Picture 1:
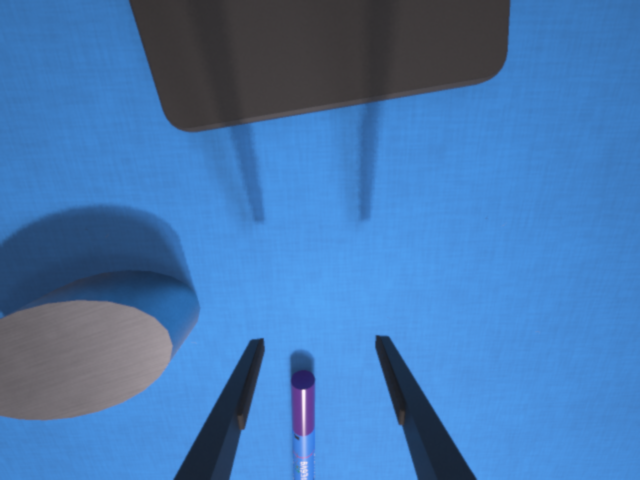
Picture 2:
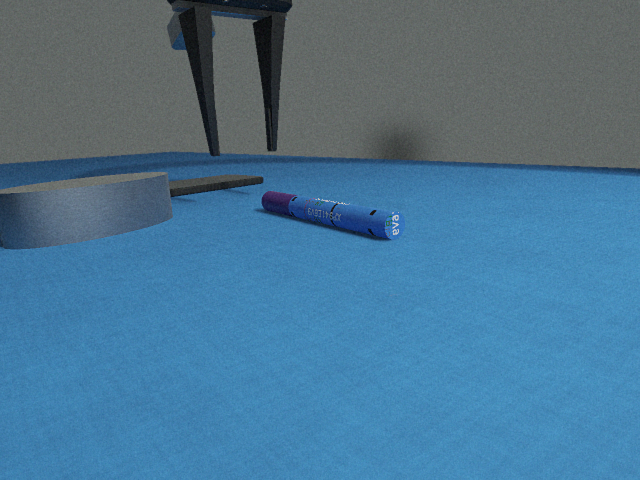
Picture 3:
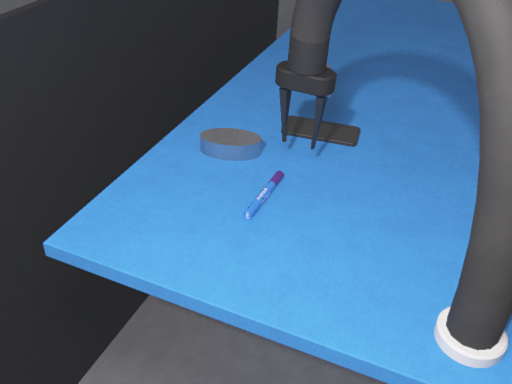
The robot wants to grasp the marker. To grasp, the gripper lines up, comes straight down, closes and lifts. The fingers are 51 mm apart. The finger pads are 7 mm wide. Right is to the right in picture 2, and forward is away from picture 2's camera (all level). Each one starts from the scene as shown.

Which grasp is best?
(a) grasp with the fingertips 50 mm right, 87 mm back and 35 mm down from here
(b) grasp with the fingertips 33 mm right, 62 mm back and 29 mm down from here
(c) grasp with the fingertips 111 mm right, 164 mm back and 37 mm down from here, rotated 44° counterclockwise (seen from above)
(a)
